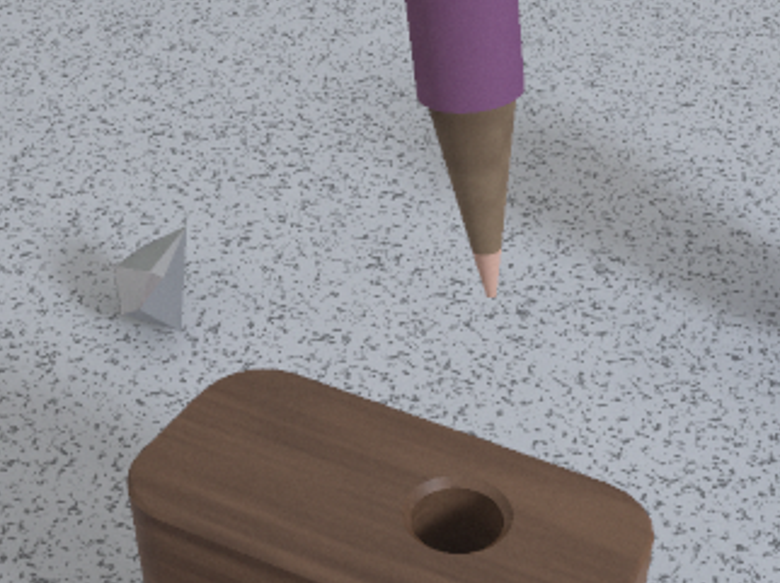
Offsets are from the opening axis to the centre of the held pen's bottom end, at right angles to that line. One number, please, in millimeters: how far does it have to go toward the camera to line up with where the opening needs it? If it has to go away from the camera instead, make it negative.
+0.7 mm
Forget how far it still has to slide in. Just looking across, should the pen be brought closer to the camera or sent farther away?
closer
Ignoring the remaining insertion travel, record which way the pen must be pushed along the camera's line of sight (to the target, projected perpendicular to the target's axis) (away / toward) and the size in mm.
Toward, 0.7 mm
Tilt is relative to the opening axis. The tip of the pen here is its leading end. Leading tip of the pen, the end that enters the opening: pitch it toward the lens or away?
Away
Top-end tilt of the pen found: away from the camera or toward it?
The top end is tilted 5° away from the camera.
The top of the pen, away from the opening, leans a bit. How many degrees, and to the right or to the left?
8° to the left
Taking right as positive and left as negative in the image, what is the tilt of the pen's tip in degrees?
8°
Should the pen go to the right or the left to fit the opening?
It should go to the left.
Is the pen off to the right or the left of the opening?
It's off to the right.
